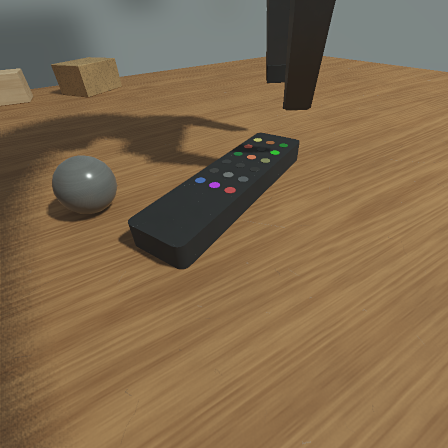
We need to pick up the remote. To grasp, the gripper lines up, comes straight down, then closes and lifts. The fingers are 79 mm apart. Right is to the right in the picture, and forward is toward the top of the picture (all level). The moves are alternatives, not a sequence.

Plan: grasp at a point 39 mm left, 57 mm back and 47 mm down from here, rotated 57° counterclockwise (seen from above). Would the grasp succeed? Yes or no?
Yes

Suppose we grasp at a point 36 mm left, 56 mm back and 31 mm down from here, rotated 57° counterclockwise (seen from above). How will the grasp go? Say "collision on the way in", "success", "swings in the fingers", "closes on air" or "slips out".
closes on air

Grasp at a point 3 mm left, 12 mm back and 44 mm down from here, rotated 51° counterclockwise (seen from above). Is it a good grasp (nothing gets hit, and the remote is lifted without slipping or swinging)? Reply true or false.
true
